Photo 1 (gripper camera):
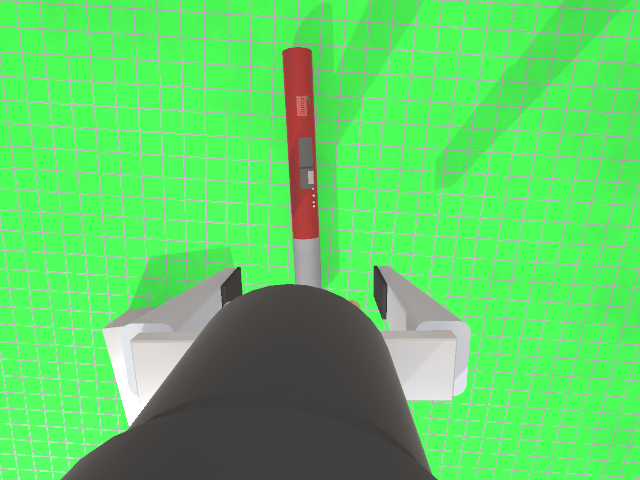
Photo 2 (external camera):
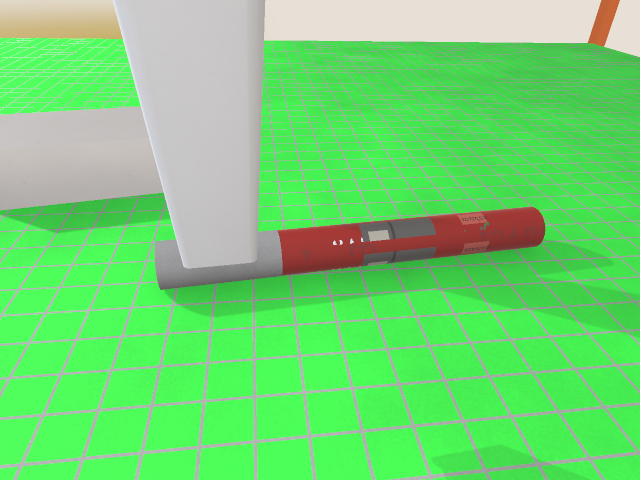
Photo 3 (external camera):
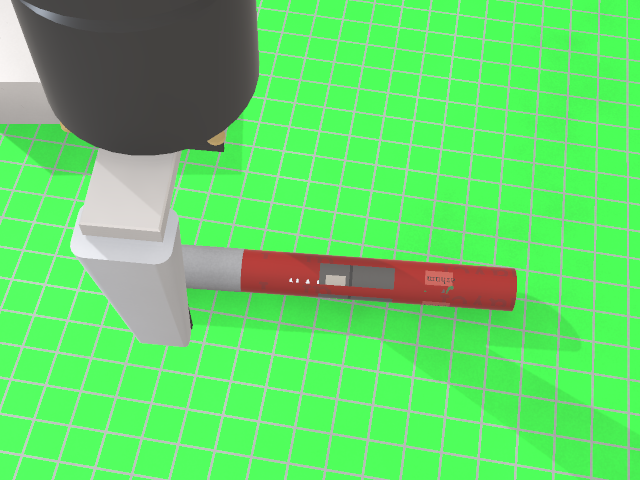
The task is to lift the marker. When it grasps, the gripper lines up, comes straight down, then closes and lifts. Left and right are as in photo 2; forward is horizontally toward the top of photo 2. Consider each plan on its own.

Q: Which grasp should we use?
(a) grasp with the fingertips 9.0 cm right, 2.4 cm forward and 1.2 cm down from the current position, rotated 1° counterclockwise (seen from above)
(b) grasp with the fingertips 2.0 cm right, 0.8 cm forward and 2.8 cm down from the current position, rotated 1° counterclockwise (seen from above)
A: (b)

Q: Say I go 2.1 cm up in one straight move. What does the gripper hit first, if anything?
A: Nothing

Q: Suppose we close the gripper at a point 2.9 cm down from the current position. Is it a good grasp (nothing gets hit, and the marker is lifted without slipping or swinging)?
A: Yes.

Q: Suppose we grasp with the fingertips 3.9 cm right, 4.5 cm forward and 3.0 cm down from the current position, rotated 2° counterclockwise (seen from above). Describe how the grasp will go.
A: A finger hits the marker on the way in.

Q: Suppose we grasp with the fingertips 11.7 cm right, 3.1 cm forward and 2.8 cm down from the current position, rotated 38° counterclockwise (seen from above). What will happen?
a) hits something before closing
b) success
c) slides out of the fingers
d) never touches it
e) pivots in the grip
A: c

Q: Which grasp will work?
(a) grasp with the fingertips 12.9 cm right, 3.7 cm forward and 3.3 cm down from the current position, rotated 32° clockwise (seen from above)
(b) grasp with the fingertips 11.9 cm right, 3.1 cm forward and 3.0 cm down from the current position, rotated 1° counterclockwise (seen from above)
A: (b)

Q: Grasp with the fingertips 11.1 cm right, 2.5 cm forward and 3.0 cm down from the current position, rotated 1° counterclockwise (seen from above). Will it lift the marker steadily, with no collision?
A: Yes

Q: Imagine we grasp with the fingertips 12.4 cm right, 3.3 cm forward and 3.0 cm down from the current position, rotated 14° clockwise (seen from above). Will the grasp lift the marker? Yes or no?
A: No

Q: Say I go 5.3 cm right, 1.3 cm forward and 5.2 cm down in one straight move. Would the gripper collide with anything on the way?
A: Yes
